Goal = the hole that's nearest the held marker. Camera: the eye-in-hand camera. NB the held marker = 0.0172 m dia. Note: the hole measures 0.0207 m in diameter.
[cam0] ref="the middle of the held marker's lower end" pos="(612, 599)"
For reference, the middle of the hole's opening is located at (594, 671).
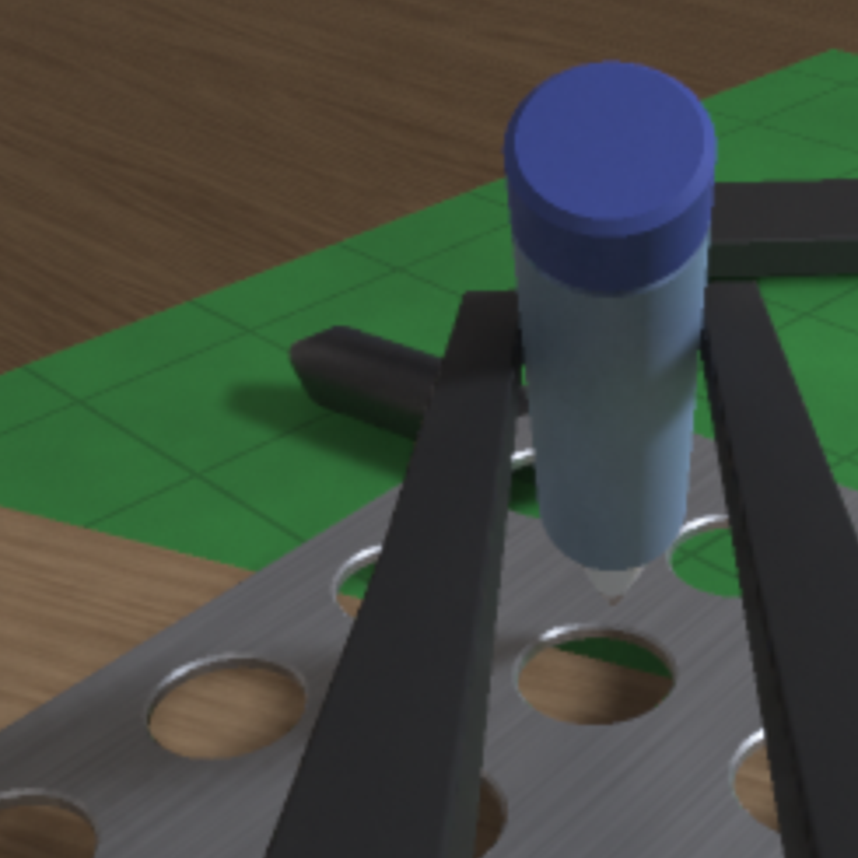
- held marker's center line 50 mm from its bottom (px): (611, 436)
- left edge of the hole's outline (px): (516, 673)
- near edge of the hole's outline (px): (595, 722)
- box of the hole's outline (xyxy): [516, 624, 673, 722]
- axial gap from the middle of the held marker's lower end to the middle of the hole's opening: 7 mm
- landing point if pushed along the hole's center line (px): (614, 644)

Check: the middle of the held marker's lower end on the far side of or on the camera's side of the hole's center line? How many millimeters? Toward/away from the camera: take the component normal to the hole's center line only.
far side, 6 mm

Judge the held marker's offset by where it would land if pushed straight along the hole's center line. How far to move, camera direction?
6 mm toward the camera.

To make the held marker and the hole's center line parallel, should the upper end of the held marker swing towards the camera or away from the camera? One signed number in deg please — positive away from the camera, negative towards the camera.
34

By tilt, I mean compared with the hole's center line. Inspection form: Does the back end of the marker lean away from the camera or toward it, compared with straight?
The back end leans 34° toward the camera.
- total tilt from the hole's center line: 34°
